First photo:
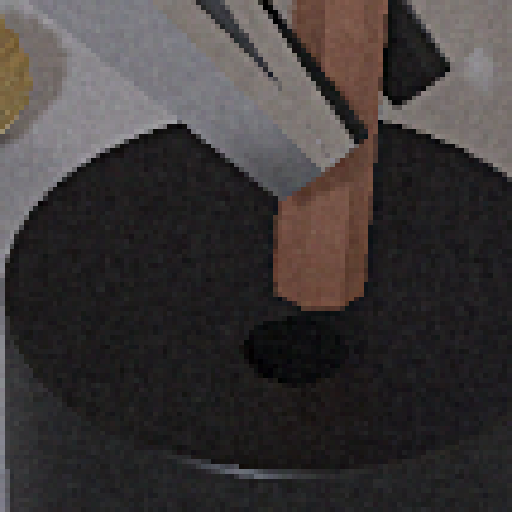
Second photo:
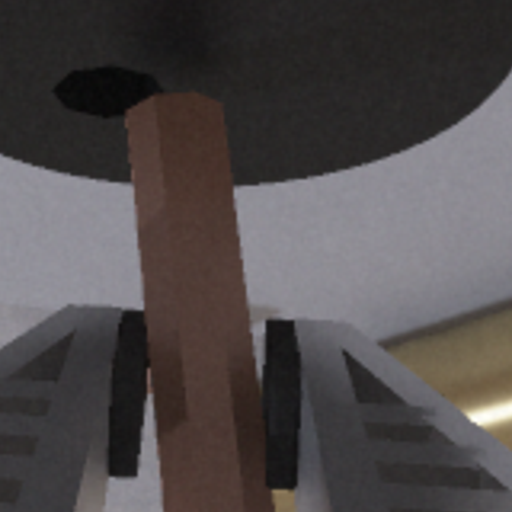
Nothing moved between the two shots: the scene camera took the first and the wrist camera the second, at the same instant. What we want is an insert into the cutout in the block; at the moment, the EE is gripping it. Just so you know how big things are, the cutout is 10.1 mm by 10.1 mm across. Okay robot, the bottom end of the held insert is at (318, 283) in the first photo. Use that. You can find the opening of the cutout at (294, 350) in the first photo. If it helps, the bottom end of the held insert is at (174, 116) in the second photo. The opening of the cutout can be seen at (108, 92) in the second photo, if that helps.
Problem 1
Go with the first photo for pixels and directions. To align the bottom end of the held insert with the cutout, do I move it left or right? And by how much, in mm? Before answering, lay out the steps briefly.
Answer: Tip at (318, 283), cutout at (294, 350)
Gap along the axis ≈ 3.6 mm
Pushed straight in, it lands at (317, 311)
Its miss has a component of 21.2 px right
Scale that way ≈ 10.08 px/mm
Offset = 21.2 / 10.08 = 2.1 mm
So: 2.1 mm left
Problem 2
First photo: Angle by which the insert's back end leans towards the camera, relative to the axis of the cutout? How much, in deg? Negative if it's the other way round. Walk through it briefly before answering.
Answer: If it were straight, the insert would be seen about 51° from end-on
It's seen about 56° from end-on
Its back end leans 56 - 51 = 5° away from the camera, so its tip points towards the camera
So: -5
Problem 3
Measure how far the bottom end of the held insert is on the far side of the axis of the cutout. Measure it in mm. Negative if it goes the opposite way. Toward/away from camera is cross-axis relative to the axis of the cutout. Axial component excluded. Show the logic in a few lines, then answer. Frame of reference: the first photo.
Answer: The first photo: tip at (318, 283), cutout at (294, 350)
The second photo: tip at (174, 116), cutout at (108, 92)
Let g be the gap along the axis, d the offset away from the first photo's camera, and s the offset to the right in the first photo
s ≈ 2.1 mm
In the first photo it looks 6.7 mm out along the axis: 0.76 g + 0.65 d = 6.7
In the second photo it looks 2.1 mm out along the axis: 0.89 g - 0.3 d + 0.35 s = 2.1
Solving: g = 3.6 mm, d = 6.1 mm
So: 6.1
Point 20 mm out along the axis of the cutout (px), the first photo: (299, 190)
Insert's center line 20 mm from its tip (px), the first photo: (330, 112)
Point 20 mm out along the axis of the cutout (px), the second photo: (105, 293)
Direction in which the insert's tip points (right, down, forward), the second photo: [-0.06, -0.82, 0.56]
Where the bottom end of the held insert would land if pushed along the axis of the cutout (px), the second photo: (173, 82)
